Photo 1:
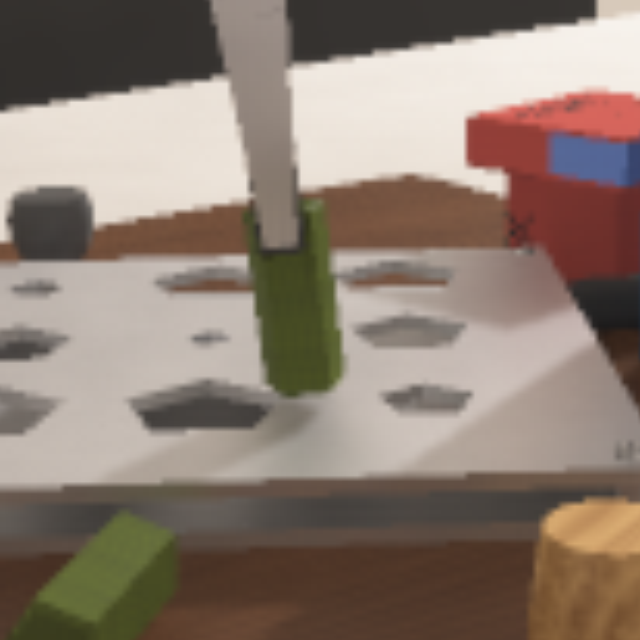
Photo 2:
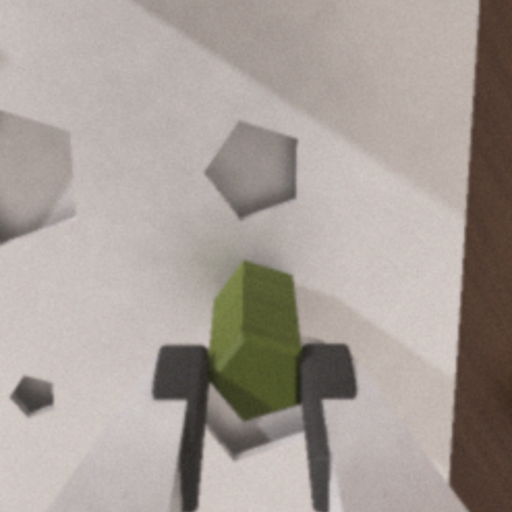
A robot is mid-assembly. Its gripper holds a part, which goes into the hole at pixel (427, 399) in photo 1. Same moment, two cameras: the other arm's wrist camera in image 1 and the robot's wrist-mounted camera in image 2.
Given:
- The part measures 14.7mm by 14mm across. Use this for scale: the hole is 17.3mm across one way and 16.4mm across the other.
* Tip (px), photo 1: (306, 387)
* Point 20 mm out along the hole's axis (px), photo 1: (426, 292)
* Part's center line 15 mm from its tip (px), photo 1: (296, 307)
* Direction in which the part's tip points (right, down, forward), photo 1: [0.13, 0.97, 0.21]
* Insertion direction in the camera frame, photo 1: [0.03, 0.96, 0.27]
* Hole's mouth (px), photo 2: (256, 171)
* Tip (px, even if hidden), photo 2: (257, 297)
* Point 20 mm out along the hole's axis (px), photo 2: (264, 189)
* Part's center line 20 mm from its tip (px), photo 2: (258, 342)
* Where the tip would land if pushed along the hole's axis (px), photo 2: (256, 293)
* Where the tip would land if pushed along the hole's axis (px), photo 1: (306, 402)

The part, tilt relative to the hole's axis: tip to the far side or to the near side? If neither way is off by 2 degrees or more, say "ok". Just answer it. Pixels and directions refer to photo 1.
Near side

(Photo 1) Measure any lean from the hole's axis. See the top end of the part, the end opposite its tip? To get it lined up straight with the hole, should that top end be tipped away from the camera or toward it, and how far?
Toward the camera, 3 degrees.

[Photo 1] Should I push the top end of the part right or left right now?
Right

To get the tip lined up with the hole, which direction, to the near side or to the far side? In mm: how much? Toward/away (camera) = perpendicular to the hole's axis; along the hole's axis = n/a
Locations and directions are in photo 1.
0.9 mm to the far side

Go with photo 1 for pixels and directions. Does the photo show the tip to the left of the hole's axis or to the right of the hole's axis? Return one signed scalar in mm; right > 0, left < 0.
-21.7

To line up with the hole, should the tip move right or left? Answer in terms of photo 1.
Right
